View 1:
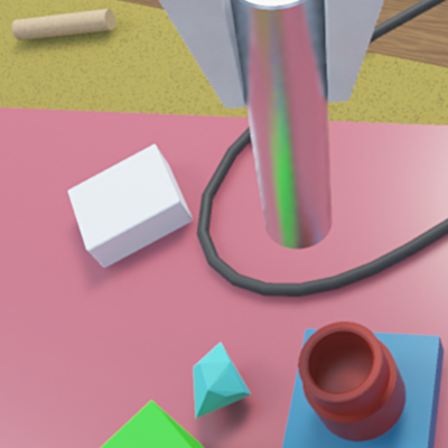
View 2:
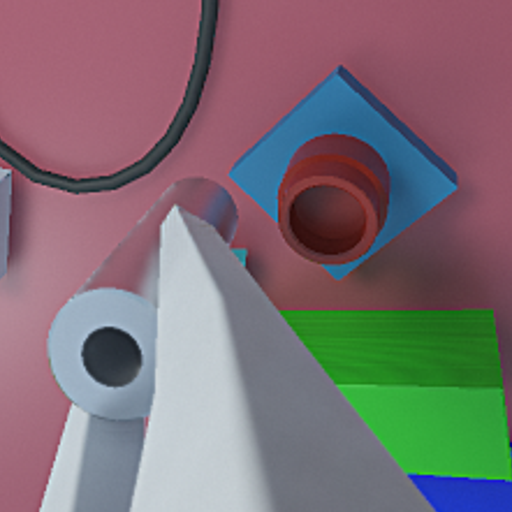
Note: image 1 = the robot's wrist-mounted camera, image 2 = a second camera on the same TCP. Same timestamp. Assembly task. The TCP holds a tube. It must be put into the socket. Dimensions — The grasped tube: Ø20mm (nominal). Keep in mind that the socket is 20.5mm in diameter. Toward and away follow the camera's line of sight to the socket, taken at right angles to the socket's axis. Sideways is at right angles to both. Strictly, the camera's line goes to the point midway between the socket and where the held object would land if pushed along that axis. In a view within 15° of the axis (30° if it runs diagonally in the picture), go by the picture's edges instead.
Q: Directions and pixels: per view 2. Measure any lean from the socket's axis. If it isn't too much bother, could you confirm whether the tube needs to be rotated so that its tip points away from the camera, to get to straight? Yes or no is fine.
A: No
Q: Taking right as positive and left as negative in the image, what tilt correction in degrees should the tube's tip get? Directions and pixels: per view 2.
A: 2°
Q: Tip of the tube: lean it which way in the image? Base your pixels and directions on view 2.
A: Right
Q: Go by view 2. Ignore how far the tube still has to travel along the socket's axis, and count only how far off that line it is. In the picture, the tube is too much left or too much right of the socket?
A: Too much left
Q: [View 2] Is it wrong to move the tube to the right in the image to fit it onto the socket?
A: No
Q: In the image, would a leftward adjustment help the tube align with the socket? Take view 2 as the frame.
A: No
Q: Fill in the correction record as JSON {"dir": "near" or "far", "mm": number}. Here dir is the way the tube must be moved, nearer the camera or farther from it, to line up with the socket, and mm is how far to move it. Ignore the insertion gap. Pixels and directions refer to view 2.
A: {"dir": "far", "mm": 2.7}
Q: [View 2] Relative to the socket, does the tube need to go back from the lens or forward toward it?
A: Back from the lens, 2.7 mm.
